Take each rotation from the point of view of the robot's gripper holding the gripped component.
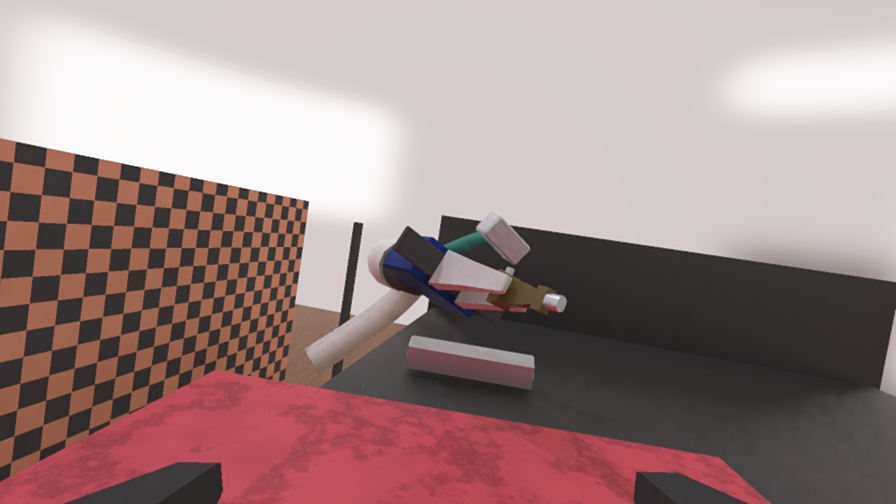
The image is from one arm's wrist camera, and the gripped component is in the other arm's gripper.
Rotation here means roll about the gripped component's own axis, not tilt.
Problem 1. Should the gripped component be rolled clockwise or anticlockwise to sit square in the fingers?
anticlockwise
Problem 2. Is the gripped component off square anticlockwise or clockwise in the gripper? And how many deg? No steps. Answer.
9° clockwise
